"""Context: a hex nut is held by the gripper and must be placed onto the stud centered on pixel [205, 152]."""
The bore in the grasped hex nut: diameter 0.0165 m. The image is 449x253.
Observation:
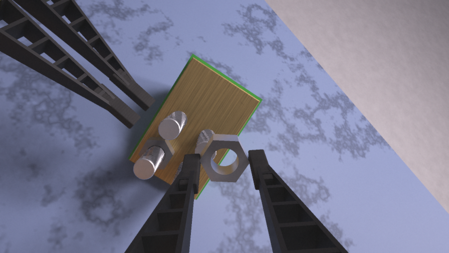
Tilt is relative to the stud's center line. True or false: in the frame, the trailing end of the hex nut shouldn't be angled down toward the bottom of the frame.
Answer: True

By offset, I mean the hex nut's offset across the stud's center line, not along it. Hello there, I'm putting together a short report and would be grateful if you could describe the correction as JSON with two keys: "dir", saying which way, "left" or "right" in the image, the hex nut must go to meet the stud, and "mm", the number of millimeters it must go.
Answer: {"dir": "left", "mm": 12.5}

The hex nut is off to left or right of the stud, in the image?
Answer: Right

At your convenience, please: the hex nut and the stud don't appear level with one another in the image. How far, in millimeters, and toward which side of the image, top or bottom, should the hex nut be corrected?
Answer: Toward the bottom, 4.8 mm

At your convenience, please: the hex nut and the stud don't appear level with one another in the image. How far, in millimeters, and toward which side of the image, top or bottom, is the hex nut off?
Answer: Toward the top, 4.8 mm

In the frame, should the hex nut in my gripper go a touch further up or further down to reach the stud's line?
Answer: down
